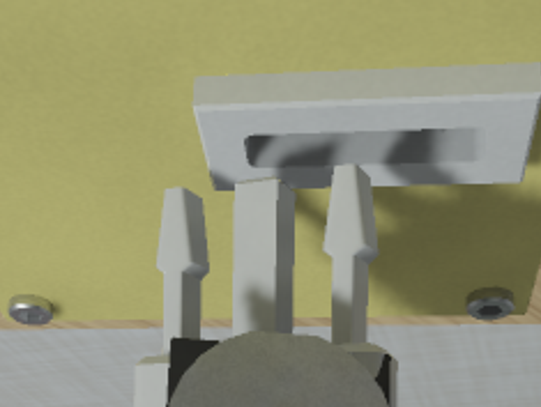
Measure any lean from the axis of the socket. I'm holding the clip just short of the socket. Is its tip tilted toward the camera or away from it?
Toward the camera.
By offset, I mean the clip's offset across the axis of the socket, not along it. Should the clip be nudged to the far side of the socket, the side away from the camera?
No
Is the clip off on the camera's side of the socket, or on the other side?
the other side
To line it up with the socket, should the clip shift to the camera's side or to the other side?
the camera's side
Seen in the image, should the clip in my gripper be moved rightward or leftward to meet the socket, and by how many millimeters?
Rightward, 10.0 mm
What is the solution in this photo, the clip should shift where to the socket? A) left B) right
B
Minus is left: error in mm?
-10.0 mm
